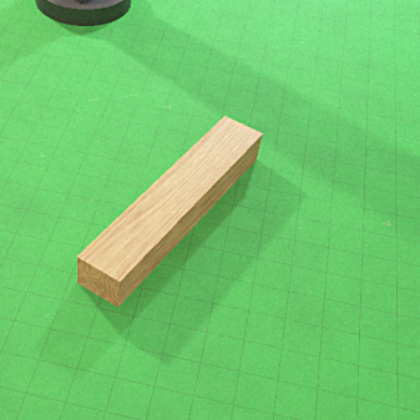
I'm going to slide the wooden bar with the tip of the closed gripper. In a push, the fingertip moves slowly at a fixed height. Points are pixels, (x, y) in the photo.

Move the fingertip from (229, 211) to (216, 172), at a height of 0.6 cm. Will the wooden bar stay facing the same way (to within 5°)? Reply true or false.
false
